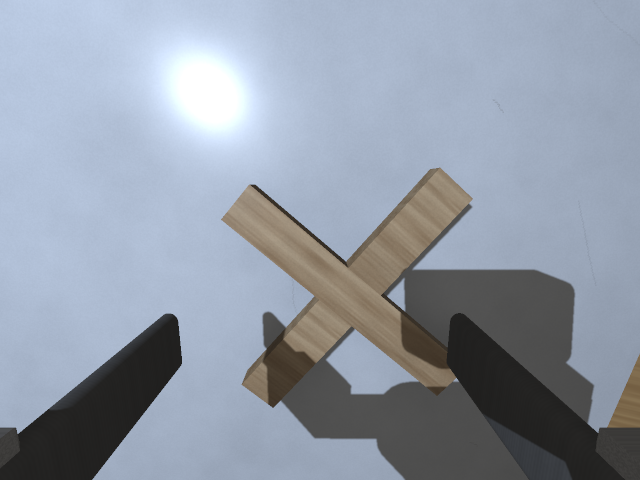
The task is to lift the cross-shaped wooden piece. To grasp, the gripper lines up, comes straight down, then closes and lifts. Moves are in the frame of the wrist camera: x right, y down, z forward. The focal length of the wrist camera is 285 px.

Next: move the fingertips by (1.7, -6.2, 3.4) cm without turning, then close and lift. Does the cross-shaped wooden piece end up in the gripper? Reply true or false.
false

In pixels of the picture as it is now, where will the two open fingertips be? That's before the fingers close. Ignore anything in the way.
(257, 168) and (450, 168)
